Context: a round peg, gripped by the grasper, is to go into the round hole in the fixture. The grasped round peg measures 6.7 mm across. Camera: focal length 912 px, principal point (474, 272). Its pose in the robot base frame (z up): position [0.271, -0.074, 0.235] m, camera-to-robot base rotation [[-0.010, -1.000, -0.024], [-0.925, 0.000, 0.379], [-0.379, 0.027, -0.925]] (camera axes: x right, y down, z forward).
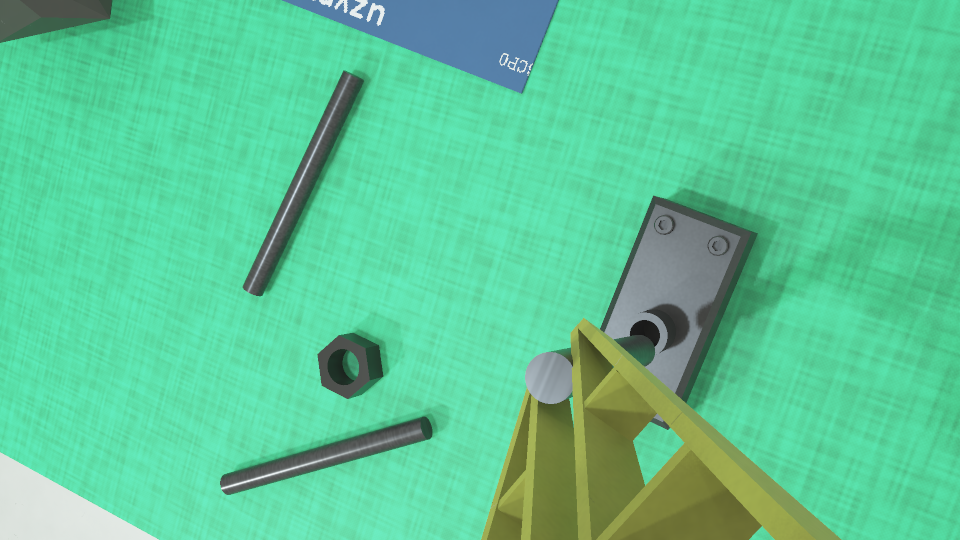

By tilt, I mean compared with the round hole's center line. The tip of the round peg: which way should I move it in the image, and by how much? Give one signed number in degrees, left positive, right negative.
-3°
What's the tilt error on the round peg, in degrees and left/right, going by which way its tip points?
3° left
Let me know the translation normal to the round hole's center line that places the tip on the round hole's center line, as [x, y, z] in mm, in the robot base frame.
[1.2, 3.3, 0.0]
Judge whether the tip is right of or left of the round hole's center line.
right
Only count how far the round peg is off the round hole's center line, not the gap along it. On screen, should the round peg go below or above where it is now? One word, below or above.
above
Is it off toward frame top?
No
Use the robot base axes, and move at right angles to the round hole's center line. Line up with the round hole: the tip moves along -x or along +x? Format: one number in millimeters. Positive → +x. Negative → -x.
1.2
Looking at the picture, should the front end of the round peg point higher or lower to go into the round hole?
higher
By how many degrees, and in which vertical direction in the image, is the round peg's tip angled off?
3° down
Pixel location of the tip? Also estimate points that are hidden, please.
(638, 351)
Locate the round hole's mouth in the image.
(644, 335)
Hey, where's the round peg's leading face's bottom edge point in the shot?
(638, 367)
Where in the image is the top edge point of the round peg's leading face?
(638, 334)
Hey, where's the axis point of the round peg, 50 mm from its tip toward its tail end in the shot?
(586, 366)
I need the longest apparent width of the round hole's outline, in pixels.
31 px
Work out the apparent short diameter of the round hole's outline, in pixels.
30 px
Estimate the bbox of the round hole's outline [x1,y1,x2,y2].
[629, 319, 659, 350]
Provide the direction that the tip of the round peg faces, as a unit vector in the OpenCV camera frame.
[0.33, 0.03, 0.94]
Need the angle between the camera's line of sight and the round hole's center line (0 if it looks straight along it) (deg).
13°
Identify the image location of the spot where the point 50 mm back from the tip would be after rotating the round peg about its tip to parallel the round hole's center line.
(569, 385)
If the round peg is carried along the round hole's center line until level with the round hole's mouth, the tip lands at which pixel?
(659, 340)
